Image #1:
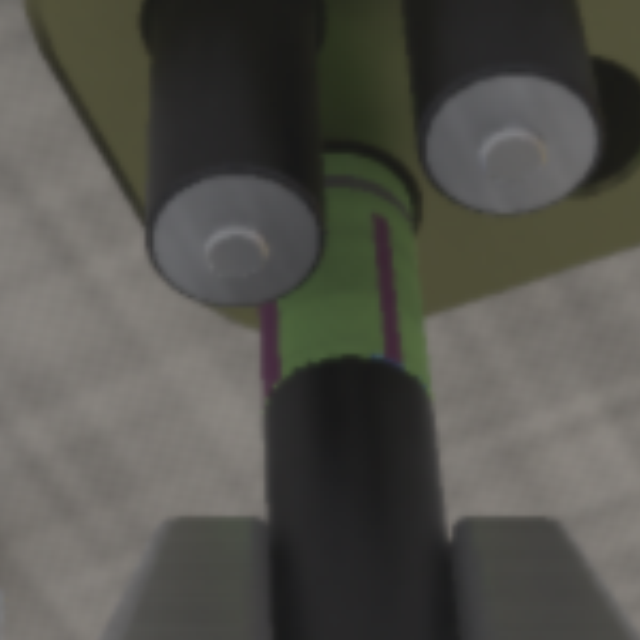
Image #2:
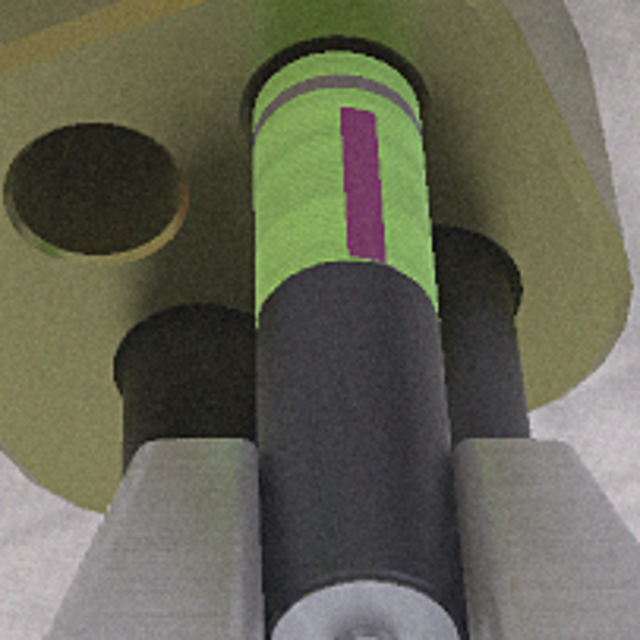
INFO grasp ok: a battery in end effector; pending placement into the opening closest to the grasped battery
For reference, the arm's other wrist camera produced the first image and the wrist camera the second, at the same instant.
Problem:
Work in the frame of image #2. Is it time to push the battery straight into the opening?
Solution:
Yes. It's lined up and straight, so guide it straight in.
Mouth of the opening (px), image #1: (333, 210)
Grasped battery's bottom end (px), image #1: (333, 211)
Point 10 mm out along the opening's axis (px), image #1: (339, 305)
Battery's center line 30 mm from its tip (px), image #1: (356, 535)
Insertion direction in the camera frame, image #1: [0.00, -0.56, 0.83]
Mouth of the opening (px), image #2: (335, 112)
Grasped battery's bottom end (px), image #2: (336, 115)
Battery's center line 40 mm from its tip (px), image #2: (361, 588)
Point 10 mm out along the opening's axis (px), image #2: (341, 214)
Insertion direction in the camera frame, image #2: [0.00, -0.56, 0.83]
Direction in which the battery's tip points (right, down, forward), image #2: [0.01, -0.55, 0.83]
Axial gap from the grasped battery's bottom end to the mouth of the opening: 0.2 mm
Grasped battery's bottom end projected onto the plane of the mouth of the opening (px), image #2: (335, 113)
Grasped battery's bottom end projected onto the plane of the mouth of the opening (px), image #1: (332, 209)
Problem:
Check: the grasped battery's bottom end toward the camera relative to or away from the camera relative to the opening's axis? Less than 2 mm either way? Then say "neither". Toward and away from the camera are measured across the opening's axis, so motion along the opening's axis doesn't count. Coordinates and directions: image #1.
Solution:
neither
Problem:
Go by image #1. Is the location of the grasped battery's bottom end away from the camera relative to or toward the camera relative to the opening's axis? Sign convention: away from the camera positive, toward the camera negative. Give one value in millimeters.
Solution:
-0.1
